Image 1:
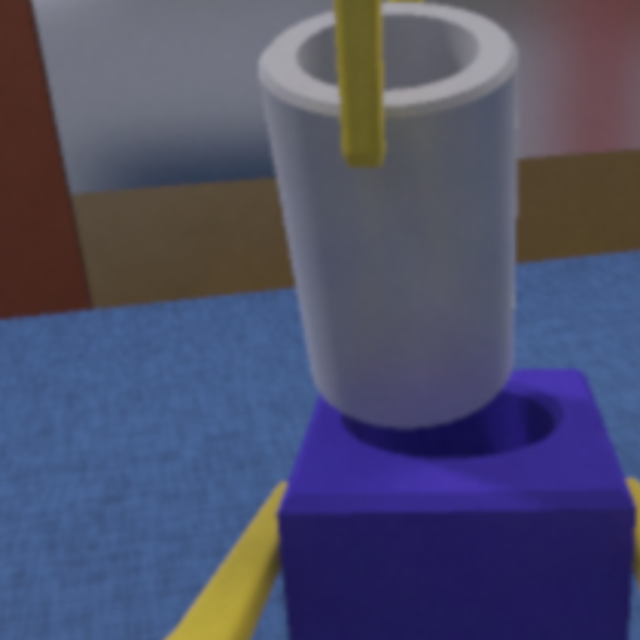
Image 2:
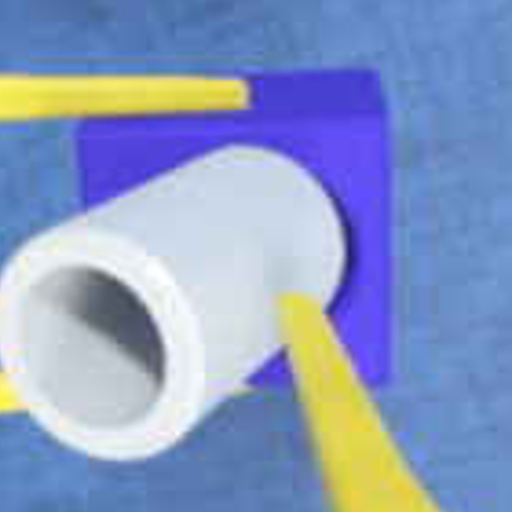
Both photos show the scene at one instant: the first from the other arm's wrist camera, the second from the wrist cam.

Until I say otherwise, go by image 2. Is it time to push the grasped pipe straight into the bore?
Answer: Not yet. Swing the grasped pipe's tail end 21 deg right and 3 deg towards the camera, pivoting on its tip. Move the grasped pipe 2.0 mm right and 7.2 mm away from the camera. Then slide it straight in.
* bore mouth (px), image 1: (452, 412)
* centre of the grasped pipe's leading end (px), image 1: (412, 357)
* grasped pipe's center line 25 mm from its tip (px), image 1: (403, 246)
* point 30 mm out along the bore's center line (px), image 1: (450, 260)
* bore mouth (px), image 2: (257, 259)
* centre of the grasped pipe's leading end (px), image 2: (250, 242)
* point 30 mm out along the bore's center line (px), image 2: (250, 311)
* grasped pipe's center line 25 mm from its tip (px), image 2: (191, 281)
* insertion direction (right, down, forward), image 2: [0.14, -0.32, 0.94]
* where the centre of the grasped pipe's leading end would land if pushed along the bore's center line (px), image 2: (253, 225)
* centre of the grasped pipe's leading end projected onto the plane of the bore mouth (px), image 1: (414, 414)
